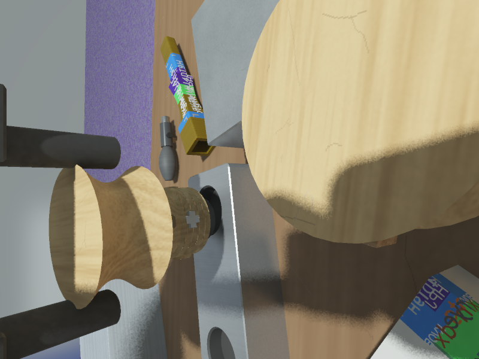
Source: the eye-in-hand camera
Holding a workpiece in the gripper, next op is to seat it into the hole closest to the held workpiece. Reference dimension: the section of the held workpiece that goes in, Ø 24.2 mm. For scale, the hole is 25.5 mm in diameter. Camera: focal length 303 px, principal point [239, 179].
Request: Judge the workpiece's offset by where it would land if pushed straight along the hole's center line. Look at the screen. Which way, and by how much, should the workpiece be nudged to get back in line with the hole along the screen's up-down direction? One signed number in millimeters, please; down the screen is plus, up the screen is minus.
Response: -4.2 mm

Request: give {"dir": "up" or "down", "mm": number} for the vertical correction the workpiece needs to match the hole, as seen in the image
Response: {"dir": "up", "mm": 4.2}

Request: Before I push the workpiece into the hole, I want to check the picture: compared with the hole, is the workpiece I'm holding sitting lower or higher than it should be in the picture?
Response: lower

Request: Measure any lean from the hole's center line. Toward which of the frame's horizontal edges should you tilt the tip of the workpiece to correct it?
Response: Toward the bottom edge

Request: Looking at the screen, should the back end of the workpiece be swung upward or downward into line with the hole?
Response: upward

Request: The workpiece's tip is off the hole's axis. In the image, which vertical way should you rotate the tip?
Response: Down

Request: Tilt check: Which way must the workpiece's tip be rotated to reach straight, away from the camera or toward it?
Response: The tip must be rotated 11° toward the camera.
